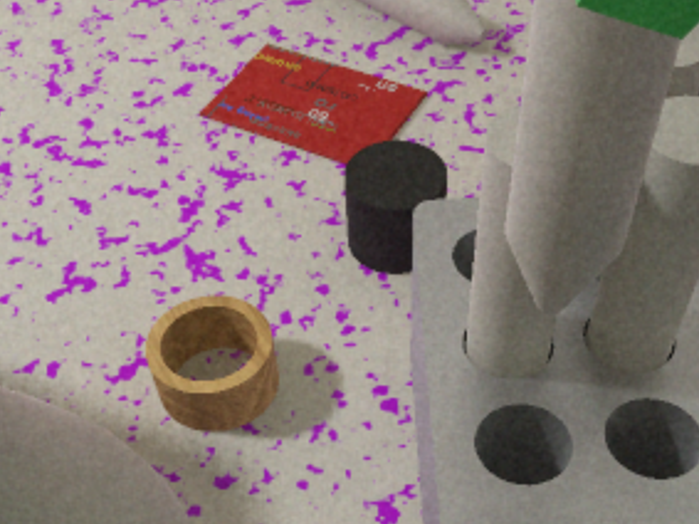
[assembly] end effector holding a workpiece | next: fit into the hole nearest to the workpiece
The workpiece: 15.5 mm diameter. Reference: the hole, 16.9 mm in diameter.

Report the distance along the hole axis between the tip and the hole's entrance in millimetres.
33.9 mm

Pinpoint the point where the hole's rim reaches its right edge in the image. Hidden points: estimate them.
(572, 452)

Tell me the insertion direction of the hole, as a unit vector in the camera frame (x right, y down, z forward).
[0.03, 0.55, 0.84]

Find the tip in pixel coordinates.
(550, 304)

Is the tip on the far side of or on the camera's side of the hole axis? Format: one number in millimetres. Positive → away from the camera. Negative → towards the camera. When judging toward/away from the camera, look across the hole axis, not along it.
+1.0

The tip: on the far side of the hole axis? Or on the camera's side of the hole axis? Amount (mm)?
far side, 1.0 mm

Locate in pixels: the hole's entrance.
(523, 443)

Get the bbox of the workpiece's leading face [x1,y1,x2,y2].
[536, 294, 564, 314]

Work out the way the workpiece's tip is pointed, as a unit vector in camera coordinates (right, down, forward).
[0.03, 0.55, 0.84]

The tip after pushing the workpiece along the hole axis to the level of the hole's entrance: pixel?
(523, 438)

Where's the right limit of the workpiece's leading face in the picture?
(563, 306)

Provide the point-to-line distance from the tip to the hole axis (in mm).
1.0 mm
